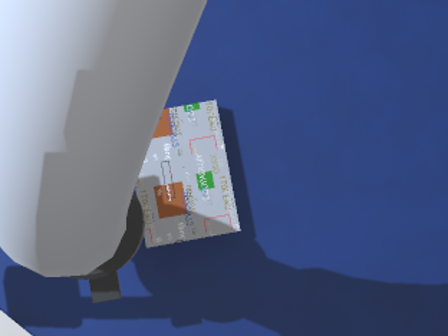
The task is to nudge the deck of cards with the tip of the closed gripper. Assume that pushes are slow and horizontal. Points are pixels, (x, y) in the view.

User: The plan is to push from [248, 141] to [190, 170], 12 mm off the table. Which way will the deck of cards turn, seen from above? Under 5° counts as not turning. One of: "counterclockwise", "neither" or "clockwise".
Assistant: neither
